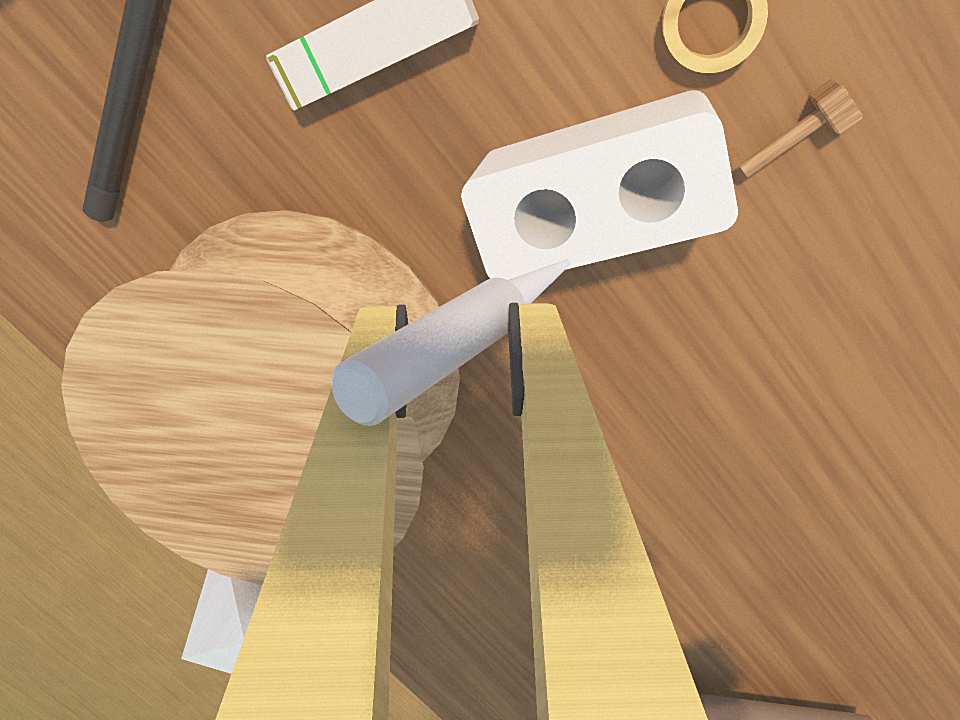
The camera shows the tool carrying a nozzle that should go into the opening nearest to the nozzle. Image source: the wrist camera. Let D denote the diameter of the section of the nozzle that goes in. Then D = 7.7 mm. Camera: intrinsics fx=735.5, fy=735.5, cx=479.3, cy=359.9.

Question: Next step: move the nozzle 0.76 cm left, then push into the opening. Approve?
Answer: No. Tilt the nozzle's rear end 21 degrees right, pivoting on its tip. Then make that move, and guide it straight in.

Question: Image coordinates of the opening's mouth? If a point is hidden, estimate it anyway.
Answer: (544, 219)

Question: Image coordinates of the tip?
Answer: (567, 262)

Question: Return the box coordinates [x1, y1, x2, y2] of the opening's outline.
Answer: [514, 189, 575, 249]

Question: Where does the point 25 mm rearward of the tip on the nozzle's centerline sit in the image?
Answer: (513, 296)

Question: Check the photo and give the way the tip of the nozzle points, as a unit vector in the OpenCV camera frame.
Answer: [0.52, -0.37, 0.77]

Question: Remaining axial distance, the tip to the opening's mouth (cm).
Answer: 2.07 cm

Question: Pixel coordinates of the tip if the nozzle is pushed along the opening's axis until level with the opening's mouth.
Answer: (573, 232)

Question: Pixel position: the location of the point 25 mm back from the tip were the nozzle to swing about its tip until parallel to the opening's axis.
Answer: (558, 308)
